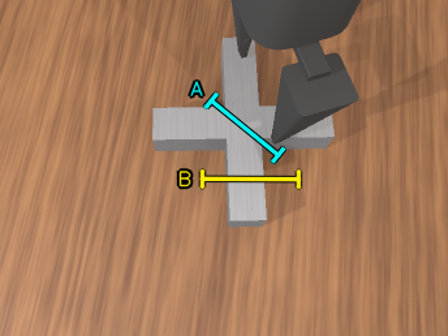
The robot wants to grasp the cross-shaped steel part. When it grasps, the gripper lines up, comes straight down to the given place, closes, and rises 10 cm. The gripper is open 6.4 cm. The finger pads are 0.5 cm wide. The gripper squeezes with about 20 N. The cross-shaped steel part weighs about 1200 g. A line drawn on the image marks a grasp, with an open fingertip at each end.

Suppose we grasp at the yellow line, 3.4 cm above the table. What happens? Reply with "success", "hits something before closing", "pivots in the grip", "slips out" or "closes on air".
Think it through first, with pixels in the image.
Open fingertips: (202, 178) and (298, 179)
Way in: clear.
Between the pads: nothing. They close 0.8 cm short of it.
Answer: closes on air
